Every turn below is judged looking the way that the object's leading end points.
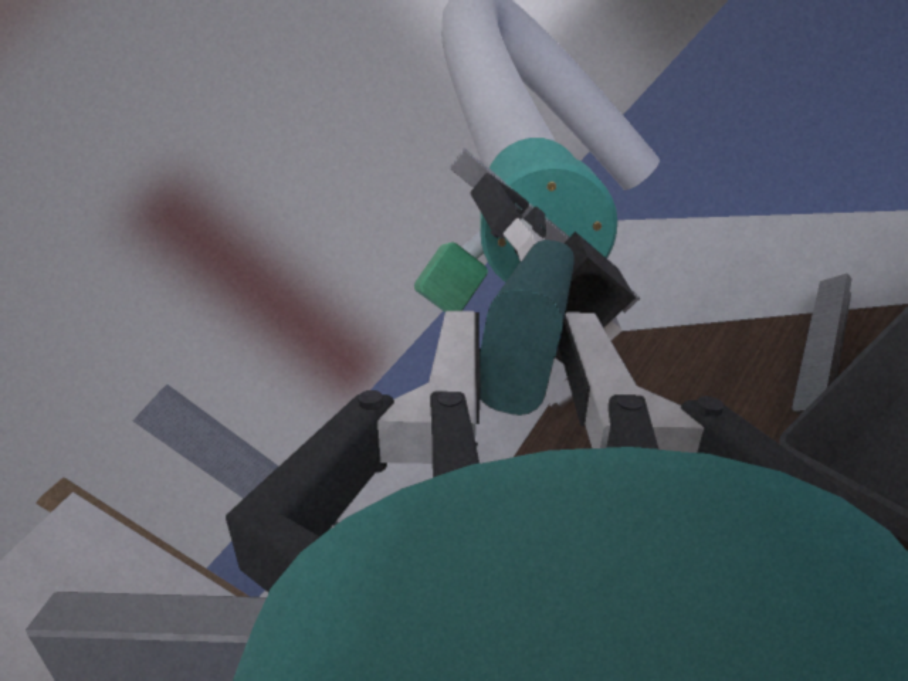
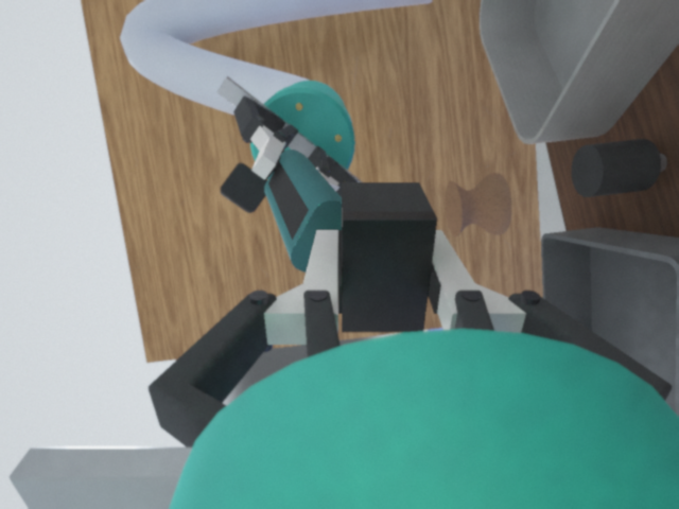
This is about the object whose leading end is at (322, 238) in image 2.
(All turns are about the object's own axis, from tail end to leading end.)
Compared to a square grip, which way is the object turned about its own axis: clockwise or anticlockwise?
clockwise

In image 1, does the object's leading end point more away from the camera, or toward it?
away

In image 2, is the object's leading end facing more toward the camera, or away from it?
toward
